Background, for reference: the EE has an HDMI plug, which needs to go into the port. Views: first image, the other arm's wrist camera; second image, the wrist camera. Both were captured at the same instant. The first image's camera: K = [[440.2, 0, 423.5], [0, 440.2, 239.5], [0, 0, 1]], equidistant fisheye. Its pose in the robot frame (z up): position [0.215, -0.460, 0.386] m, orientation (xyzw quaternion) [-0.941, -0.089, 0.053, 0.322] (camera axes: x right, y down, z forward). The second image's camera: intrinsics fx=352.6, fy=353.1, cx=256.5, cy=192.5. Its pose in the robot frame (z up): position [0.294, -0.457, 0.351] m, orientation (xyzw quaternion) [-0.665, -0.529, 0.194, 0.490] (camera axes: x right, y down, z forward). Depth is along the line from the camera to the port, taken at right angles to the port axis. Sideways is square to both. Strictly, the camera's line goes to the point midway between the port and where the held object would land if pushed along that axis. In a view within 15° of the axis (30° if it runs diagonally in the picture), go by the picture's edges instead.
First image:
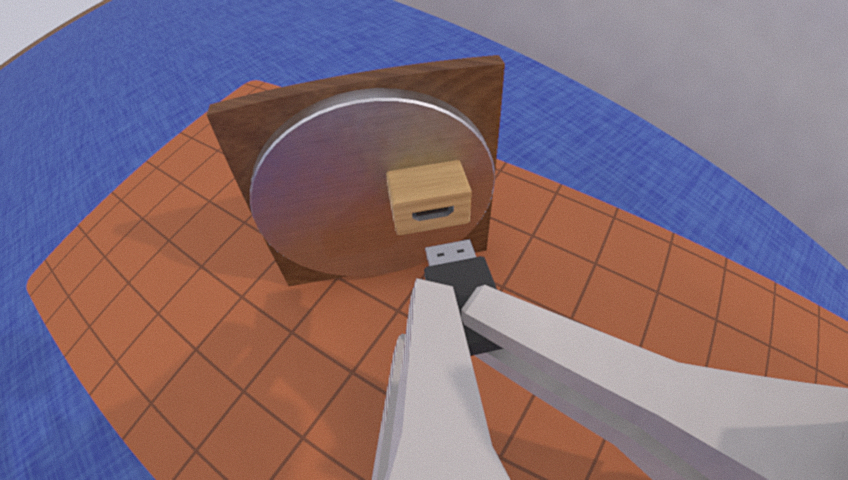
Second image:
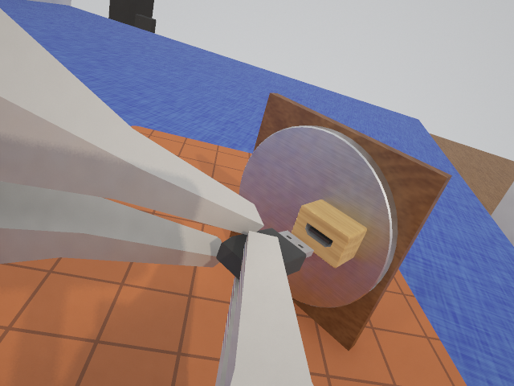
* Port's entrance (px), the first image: (433, 214)
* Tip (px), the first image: (447, 248)
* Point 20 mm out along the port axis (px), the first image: (446, 261)
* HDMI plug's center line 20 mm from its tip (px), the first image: (463, 297)
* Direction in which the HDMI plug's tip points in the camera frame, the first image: [-0.19, -0.69, 0.70]
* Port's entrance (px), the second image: (317, 236)
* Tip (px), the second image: (298, 244)
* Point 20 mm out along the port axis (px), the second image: (289, 248)
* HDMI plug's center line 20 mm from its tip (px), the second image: (267, 254)
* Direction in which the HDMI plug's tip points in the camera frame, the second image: [0.64, -0.06, 0.76]
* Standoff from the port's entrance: 16.5 mm
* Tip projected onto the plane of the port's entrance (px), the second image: (321, 234)
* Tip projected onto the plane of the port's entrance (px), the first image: (436, 209)
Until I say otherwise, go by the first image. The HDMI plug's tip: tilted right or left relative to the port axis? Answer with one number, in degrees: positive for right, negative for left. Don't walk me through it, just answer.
-1
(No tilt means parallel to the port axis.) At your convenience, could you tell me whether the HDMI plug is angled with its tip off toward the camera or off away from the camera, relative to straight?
Away
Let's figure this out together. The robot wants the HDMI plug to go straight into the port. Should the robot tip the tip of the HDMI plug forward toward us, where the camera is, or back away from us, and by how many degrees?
Forward toward us, 7 degrees.
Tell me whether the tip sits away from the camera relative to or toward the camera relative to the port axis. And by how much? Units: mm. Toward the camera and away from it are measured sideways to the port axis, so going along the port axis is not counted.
1.5 mm toward
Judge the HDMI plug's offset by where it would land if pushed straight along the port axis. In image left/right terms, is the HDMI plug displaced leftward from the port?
No
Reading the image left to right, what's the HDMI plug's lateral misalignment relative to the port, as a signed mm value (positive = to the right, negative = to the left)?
+1.5 mm
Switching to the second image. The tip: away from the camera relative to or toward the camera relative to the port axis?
Toward
